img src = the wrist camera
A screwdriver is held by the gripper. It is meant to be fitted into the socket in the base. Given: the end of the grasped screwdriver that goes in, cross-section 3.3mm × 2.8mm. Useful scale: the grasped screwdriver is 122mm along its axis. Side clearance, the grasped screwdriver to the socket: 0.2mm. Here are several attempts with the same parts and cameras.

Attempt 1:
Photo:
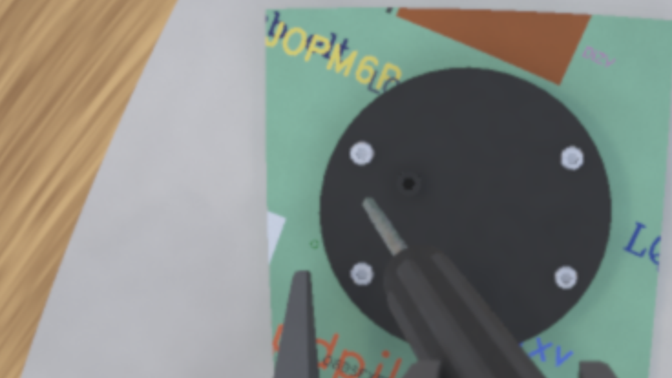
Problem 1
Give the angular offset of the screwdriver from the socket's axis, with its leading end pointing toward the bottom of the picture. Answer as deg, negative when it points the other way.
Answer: -6
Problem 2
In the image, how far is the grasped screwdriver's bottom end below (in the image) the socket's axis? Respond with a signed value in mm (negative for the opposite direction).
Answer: 0
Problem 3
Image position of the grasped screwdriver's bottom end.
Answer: (368, 203)

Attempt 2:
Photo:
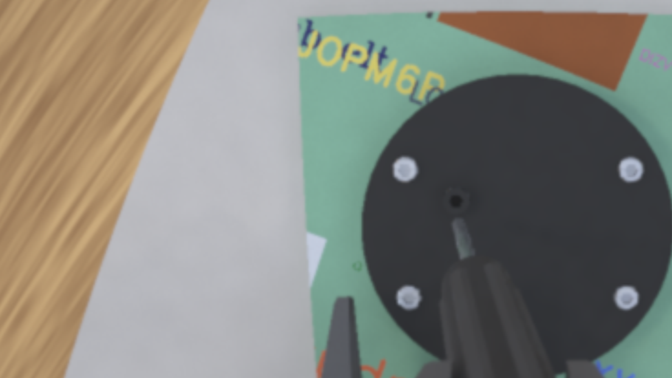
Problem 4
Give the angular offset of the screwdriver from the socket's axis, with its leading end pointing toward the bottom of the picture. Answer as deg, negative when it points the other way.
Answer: -2
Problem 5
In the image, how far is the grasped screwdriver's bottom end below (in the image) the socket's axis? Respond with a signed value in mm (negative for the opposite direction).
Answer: 4
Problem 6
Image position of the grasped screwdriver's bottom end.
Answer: (458, 223)

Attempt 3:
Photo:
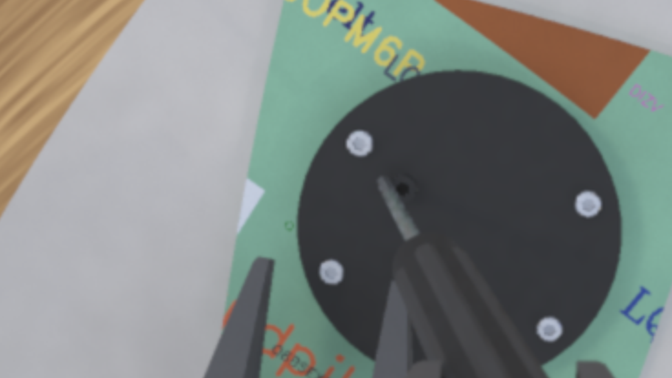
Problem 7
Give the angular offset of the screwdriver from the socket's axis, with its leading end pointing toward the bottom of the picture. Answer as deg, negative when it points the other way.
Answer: -6
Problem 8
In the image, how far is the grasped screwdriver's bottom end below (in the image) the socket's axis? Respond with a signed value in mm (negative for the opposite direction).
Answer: -2
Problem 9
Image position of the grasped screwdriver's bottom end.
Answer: (383, 181)

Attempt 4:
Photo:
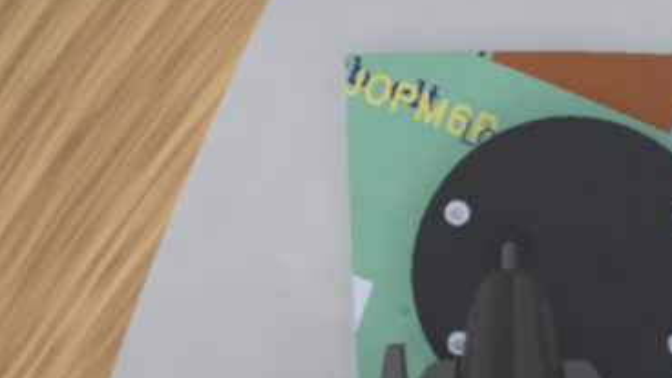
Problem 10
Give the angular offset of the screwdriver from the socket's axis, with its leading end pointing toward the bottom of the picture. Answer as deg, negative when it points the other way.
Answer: 0
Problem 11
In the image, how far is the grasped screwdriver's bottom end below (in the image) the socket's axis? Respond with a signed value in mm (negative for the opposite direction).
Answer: 0
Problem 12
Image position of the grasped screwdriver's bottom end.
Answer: (509, 246)

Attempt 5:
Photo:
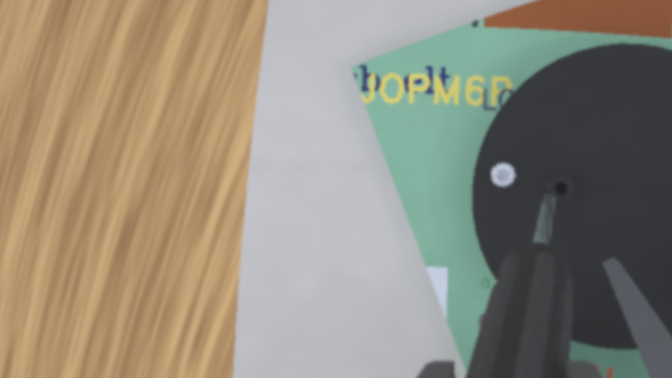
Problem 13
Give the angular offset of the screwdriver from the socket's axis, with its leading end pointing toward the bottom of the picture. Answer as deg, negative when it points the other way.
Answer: -7
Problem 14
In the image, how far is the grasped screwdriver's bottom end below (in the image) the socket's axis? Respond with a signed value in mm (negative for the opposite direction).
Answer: 1
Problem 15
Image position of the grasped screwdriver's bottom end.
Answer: (549, 199)

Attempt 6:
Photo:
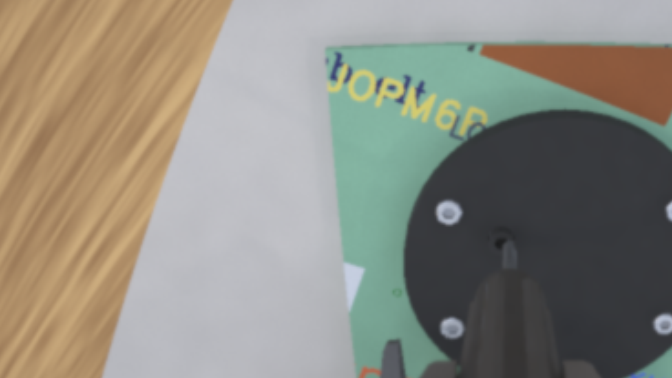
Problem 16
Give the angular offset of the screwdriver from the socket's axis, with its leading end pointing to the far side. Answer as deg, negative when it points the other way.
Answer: 17
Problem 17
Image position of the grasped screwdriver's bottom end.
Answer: (509, 246)

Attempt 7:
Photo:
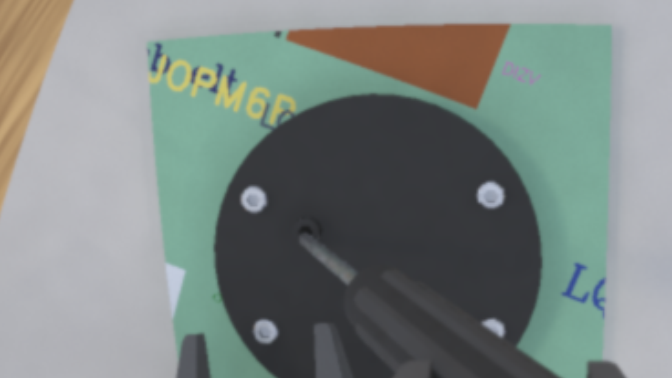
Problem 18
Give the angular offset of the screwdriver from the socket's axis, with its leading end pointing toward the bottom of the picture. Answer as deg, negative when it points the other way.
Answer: 0
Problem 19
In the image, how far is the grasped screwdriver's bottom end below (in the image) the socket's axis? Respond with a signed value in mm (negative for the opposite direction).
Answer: 1
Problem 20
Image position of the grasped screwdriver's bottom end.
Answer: (305, 238)

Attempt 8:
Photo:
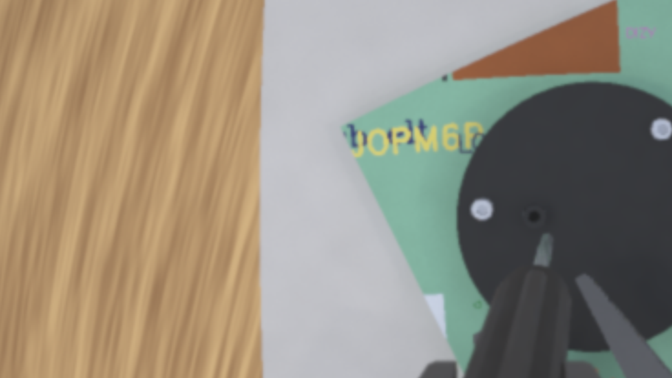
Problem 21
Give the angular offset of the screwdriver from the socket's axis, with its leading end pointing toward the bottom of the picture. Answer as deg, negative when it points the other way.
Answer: -1
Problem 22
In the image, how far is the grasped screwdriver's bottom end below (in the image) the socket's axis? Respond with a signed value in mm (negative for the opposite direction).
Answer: -1
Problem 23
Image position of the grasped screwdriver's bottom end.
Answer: (547, 239)
